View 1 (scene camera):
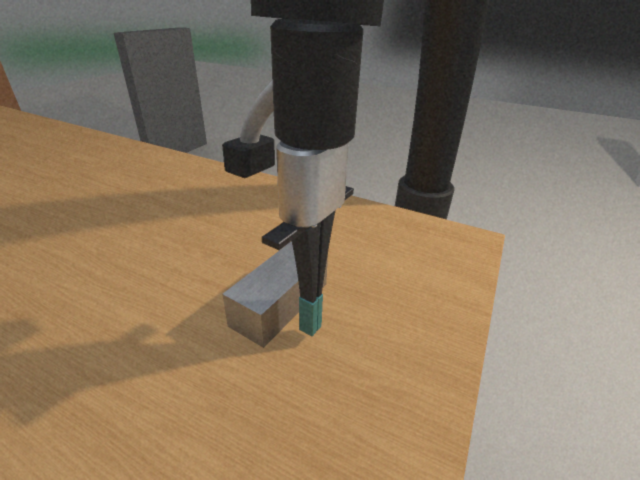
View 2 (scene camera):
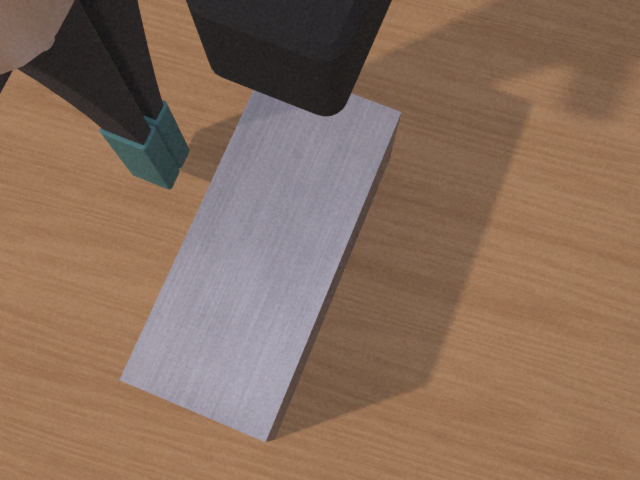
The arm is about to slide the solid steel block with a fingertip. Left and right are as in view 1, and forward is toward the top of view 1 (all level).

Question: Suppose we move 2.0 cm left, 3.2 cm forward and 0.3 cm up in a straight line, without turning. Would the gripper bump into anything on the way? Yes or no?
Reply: Yes
